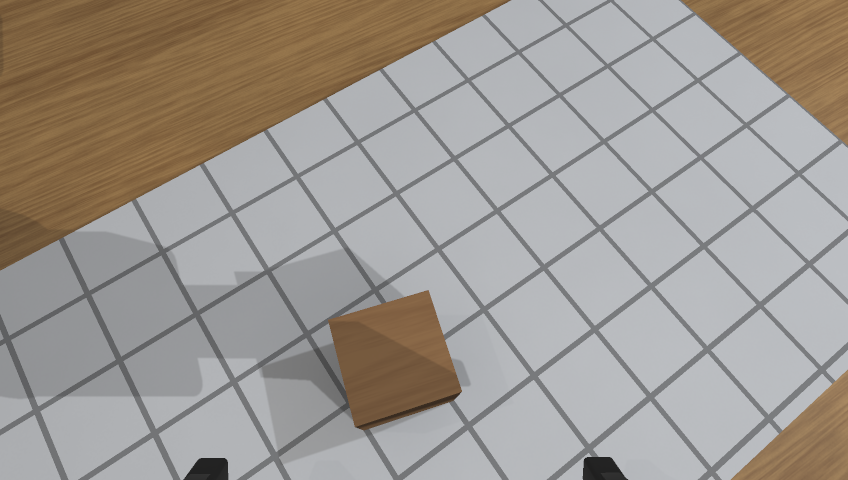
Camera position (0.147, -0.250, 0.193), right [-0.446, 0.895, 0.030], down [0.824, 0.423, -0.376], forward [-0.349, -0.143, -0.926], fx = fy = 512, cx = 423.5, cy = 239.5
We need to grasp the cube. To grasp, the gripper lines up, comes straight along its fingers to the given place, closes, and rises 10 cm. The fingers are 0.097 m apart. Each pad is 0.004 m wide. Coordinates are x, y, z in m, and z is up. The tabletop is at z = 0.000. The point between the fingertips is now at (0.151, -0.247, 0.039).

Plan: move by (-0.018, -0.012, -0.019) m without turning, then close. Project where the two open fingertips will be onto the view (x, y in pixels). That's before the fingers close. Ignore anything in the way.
(248, 392) and (547, 393)

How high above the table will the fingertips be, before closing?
0.020 m

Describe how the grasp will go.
It's held firmly, and lifts cleanly.

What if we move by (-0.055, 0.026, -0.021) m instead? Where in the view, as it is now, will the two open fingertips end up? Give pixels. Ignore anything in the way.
(405, 344) and (686, 345)

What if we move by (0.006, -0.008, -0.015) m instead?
(210, 474) and (533, 473)

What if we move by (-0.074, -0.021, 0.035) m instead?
(281, 162) and (642, 167)

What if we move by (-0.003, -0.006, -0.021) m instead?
(240, 449) and (548, 448)

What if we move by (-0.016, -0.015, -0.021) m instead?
(239, 394) and (535, 395)

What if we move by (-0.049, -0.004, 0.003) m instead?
(307, 301) and (627, 303)

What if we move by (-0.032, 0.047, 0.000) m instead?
(433, 439) and (773, 438)
